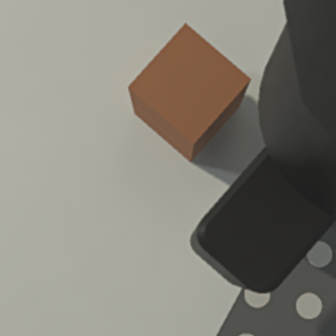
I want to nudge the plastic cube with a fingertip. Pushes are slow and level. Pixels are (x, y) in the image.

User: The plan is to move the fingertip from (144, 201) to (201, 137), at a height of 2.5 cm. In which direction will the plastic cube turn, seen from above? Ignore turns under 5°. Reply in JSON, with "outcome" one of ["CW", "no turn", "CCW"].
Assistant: {"outcome": "CCW"}
